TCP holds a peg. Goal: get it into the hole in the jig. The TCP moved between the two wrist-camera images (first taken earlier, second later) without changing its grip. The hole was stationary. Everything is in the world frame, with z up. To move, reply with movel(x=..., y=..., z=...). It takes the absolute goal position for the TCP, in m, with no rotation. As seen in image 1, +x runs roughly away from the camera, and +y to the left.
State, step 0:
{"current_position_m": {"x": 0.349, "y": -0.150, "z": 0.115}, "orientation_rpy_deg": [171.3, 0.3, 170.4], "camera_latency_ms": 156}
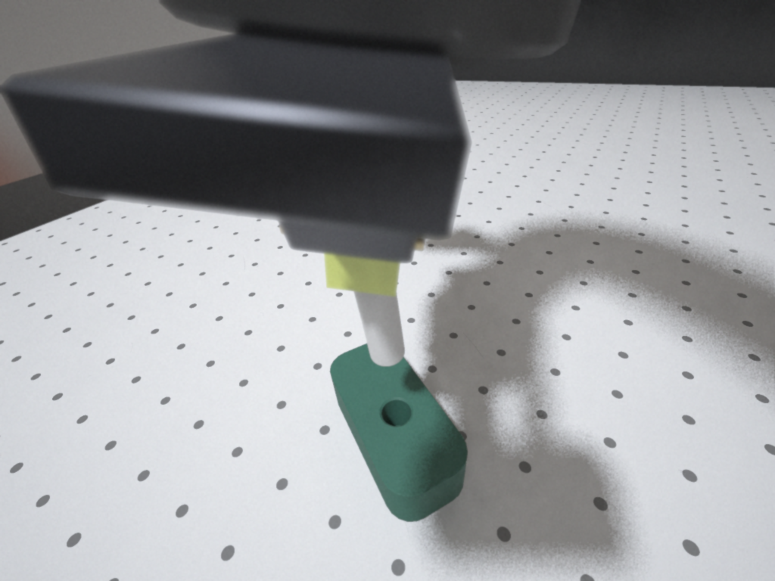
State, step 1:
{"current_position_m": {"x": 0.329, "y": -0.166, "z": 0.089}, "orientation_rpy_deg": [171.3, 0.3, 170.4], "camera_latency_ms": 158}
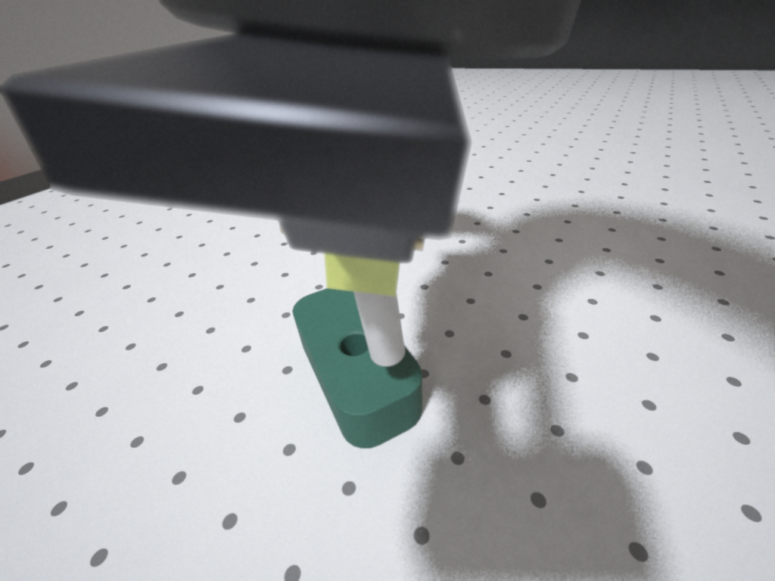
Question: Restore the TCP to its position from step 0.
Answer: movel(x=0.349, y=-0.150, z=0.115)
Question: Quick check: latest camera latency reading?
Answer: 158 ms
